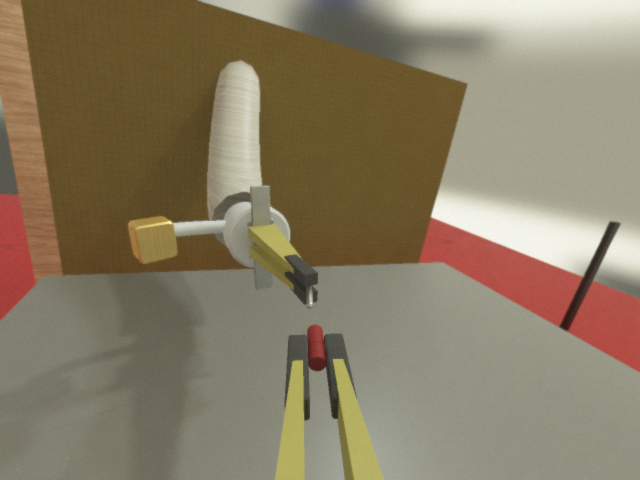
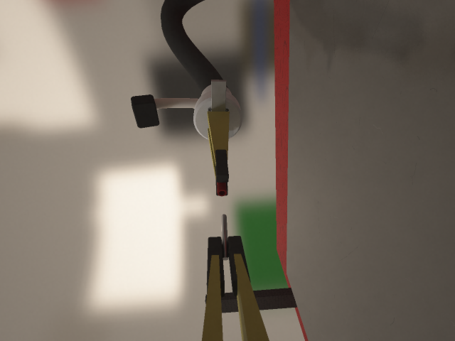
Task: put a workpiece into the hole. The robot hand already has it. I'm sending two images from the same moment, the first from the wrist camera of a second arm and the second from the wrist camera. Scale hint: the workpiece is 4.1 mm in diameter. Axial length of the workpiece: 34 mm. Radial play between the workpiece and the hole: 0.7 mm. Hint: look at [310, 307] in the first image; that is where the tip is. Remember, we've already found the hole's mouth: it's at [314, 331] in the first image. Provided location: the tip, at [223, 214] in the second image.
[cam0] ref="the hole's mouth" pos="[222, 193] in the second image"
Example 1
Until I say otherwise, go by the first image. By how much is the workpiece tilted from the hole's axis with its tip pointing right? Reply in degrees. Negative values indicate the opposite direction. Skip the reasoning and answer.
0
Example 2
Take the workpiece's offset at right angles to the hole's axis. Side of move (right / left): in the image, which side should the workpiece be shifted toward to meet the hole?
Right
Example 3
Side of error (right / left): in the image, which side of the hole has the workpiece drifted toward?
Left
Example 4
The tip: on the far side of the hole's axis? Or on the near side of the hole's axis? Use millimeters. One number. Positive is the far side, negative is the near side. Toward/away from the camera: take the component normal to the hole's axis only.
0
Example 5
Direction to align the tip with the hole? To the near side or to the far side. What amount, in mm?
0 mm
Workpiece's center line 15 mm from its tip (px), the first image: [309, 294]
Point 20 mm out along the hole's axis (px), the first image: [313, 310]
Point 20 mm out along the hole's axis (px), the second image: [223, 211]
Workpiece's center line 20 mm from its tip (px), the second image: [224, 238]
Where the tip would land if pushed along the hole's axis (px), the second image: [222, 191]
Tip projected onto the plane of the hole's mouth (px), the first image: [311, 331]
